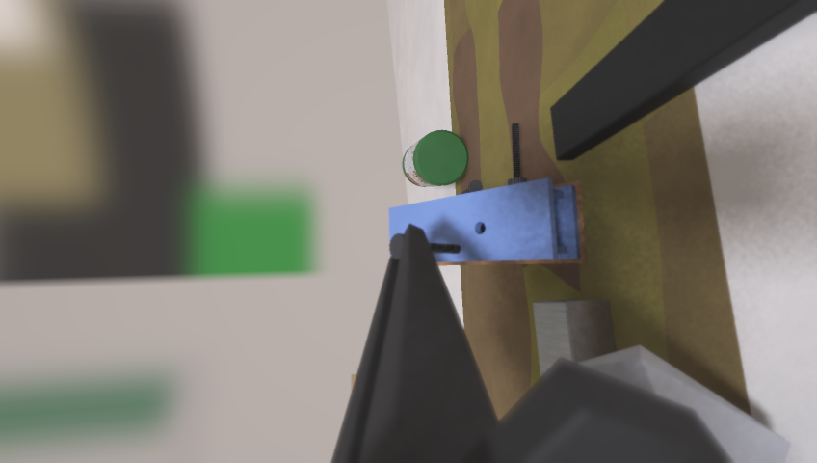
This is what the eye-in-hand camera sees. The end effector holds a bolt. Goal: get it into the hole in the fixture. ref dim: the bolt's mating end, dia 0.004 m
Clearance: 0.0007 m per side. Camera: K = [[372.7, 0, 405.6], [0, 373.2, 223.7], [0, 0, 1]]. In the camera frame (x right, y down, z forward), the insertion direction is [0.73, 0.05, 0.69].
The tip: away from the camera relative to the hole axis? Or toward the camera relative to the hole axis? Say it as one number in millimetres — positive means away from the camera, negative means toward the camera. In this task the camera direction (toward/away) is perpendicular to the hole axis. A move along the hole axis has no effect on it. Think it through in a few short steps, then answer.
Tip at (457, 249), hole at (480, 228)
Gap along the axis ≈ 4.3 mm
Pushed straight in, it lands at (464, 249)
Its miss has a component of 15.4 px away from the camera
Scale that way ≈ 1.93 px/mm
Offset = 15.4 / 1.93 = 8.0 mm
=> 8.0

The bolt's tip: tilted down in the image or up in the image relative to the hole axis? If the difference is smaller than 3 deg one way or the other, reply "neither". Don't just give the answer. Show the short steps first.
Tip at (457, 249)
30 mm back along its center line: (402, 246)
If it were straight, that would be at (406, 248)
The difference has a component of 1.9 px up in the image
At about 2.71 px/mm, that's 1.9 / 2.71 = 0.7 mm
Its rear end leans asin(0.7 / 30) = 1° that way, so its tip points down in the image
=> neither

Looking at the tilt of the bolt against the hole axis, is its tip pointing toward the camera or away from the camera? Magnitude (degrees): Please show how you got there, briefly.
If it were straight, the bolt would be seen about 39° from end-on
It's seen about 42° from end-on
Its rear end leans 42 - 39 = 3° away from the camera, so its tip points toward the camera
=> 3 deg toward
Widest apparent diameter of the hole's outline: 13 px
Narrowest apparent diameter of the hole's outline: 11 px
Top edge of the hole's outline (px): (480, 221)
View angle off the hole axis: 35 deg
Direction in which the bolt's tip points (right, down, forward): [0.77, 0.07, 0.64]
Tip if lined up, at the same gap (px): (473, 227)
